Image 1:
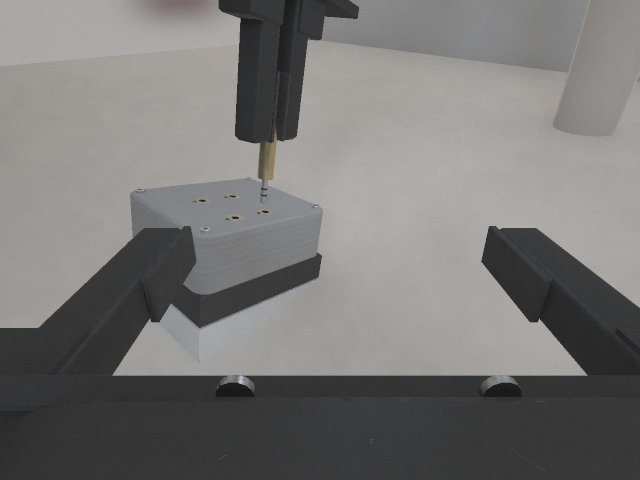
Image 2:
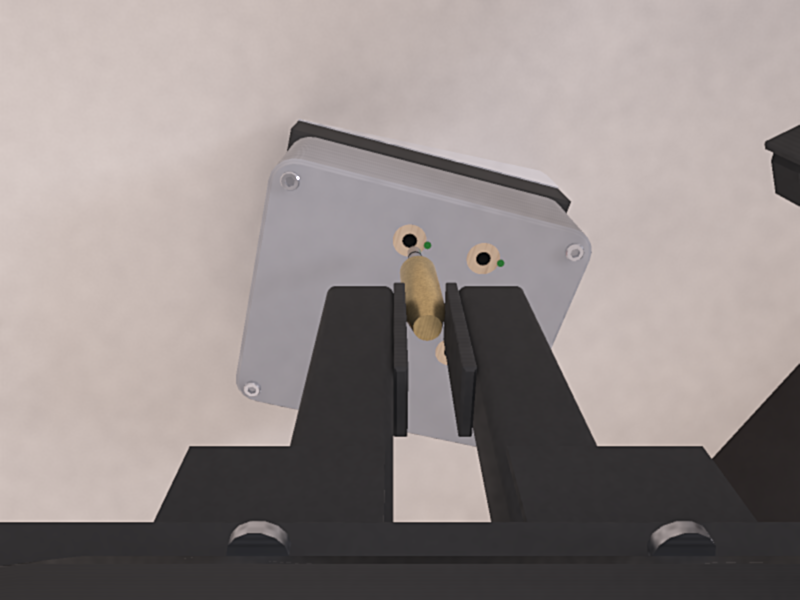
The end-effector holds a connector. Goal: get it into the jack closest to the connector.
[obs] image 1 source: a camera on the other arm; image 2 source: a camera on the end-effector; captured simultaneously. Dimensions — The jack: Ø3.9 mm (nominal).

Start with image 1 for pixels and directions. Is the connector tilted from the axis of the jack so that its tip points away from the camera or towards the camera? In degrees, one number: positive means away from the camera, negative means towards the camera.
2

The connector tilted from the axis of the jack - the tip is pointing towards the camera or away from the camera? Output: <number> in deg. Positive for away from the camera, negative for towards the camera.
2

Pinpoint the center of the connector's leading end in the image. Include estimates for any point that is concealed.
(263, 202)

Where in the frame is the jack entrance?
(265, 211)

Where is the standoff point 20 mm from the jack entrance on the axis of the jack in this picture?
(268, 175)

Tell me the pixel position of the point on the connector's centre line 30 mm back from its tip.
(268, 147)

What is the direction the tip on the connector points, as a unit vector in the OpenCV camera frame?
[-0.15, 0.90, 0.42]

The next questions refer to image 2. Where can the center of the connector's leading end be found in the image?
(414, 252)

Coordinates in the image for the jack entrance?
(409, 240)

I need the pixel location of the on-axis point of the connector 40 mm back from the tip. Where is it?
(426, 323)

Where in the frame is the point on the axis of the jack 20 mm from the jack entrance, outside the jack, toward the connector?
(411, 270)

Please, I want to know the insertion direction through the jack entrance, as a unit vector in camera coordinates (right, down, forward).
[0.00, -0.44, 0.90]

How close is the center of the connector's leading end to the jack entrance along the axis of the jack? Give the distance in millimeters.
5.0 mm

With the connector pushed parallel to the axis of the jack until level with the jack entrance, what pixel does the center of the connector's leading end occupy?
(413, 245)

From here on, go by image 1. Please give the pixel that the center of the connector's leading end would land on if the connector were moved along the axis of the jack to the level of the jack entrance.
(262, 211)
